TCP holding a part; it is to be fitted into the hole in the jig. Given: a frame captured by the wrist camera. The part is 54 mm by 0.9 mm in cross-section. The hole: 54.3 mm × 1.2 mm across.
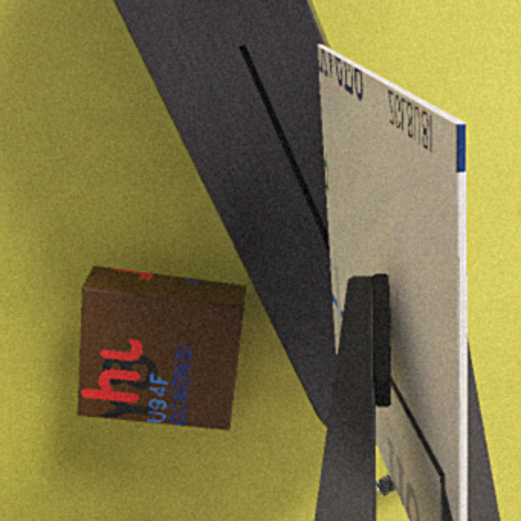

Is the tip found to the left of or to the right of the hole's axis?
Right
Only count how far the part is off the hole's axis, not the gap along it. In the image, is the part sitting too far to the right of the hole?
Yes
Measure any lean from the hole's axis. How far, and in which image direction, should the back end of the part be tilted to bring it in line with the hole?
6.9° to the left
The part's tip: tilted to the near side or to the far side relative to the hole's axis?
Far side
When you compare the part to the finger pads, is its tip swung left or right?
Left
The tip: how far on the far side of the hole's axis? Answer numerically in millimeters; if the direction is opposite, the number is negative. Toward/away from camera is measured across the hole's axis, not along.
0.2
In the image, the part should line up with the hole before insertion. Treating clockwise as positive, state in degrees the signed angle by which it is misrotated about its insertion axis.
+19.6°
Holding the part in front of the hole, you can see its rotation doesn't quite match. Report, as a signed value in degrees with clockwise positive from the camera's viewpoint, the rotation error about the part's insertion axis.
+19.6 degrees
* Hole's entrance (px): (305, 189)
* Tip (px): (329, 208)
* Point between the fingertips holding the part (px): (402, 289)
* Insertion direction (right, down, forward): [-0.15, -0.44, 0.88]
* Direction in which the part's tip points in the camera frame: [-0.26, -0.39, 0.88]
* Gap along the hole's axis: 12.3 mm
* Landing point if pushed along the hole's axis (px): (327, 189)
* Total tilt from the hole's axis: 7.4 degrees
